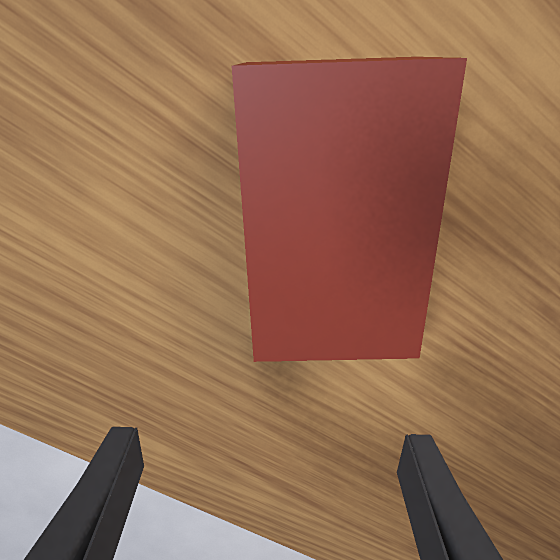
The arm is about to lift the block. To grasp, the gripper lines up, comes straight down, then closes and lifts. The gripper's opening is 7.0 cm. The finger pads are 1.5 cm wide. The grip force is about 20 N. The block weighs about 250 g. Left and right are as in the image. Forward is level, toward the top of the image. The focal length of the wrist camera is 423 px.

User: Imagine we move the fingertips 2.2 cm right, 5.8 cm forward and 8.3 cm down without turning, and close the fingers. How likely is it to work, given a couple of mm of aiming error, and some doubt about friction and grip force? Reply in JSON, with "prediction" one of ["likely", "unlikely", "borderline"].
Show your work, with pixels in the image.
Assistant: Open fingertips: (241, 159) and (426, 165)
Their height above the table: 0.9 cm
Way in: clear.
The fingers overlap it by 3.8 cm from their tips.
Width at the pads: 6.1 cm
Once gripped, the pads press on it head-on.
Weight: about 250 g
Center of mass: (333, 212), 1.5 cm horizontally from the middle of where it's gripped
The pads can hold that.
Answer: {"prediction": "likely"}
